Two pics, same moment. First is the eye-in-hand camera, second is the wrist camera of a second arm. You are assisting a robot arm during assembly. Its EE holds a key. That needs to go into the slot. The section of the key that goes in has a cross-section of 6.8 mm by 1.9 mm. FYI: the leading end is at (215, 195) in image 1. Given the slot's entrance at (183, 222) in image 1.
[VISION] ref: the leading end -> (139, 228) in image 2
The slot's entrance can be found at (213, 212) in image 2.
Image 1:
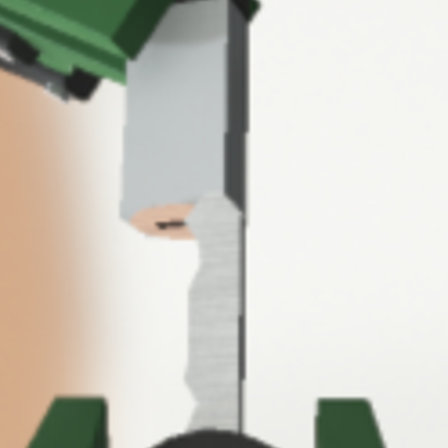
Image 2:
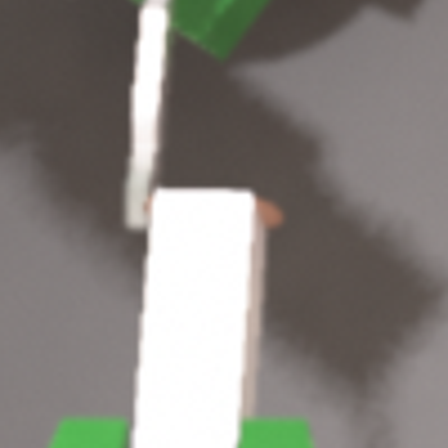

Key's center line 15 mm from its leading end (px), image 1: (213, 322)
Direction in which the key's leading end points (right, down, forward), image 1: [0.01, -0.98, 0.21]
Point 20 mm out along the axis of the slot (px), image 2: (228, 10)
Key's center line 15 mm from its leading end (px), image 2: (152, 81)
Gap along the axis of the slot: 0.2 mm
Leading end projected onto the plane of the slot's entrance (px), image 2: (139, 229)
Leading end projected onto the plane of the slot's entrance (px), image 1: (215, 193)

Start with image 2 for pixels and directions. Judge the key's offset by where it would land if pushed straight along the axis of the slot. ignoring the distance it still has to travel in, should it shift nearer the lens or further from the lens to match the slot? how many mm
nearer the lens, 8.4 mm

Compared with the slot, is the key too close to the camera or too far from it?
Too far

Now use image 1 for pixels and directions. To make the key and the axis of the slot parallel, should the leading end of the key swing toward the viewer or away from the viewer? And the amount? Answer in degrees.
0°
